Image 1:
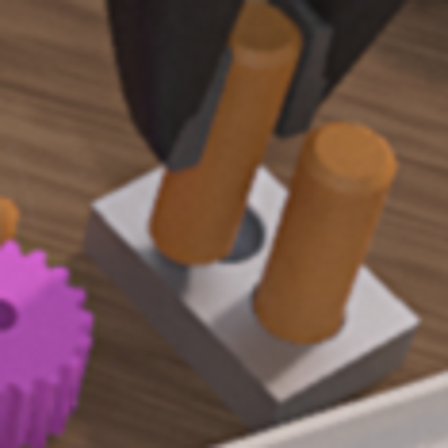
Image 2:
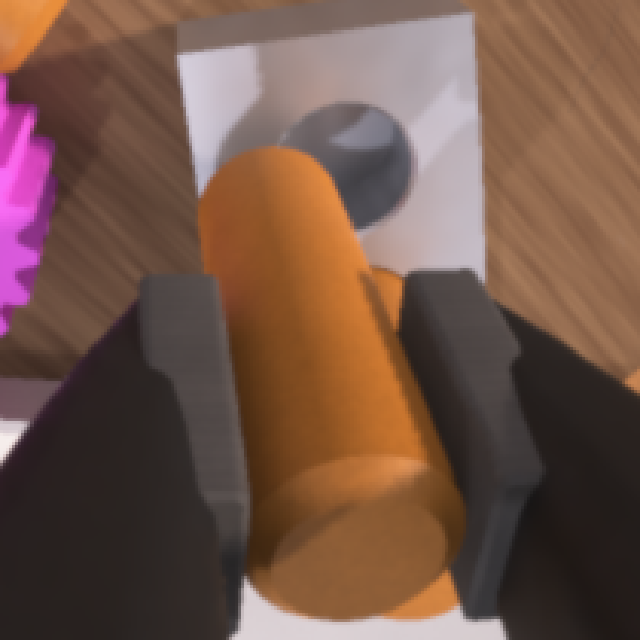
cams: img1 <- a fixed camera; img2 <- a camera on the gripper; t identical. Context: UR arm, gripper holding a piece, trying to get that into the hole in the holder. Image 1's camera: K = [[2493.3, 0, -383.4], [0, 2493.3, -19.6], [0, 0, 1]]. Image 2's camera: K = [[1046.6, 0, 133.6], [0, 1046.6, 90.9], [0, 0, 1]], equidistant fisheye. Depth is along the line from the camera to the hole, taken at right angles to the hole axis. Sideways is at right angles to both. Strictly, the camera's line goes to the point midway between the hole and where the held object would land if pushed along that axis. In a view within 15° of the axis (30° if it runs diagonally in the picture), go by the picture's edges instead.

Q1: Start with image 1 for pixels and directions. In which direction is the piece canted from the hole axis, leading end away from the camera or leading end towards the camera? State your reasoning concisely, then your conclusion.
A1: If it were straight, the piece would be seen about 40° from end-on
It's seen about 42° from end-on
Its rear end leans 42 - 40 = 2° away from the camera, so its leading end points towards the camera
Answer: towards

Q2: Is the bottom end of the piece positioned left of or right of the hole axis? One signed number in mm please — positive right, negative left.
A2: -5.3

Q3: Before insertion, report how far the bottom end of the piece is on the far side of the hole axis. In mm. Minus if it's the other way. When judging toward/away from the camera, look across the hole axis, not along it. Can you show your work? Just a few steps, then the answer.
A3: Image 1: leading end at (188,238), hole at (220,227)
Image 2: leading end at (266,205), hole at (344,172)
Let g be the gap along the axis, d the offset away from image 1's camera, and s the offset to the right in image 1
s ≈ -5.3 mm
In image 1 it looks -3.8 mm out along the axis: 0.65 g + 0.76 d + 0.01 s = -3.8
In image 2 it looks -9.8 mm across the axis (right is positive): 0.91 d + 0.42 s = -9.8
Solving: g = 4.0 mm, d = -8.3 mm
Answer: -8.3
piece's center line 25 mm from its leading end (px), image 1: (216,152)
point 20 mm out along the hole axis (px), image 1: (240,160)
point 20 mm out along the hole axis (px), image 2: (372,250)
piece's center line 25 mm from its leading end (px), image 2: (296,317)
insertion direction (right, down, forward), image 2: [0.04, -0.33, 0.94]
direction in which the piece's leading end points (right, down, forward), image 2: [0.00, -0.33, 0.94]
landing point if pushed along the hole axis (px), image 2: (264,190)
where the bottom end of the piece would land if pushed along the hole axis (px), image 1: (184,251)
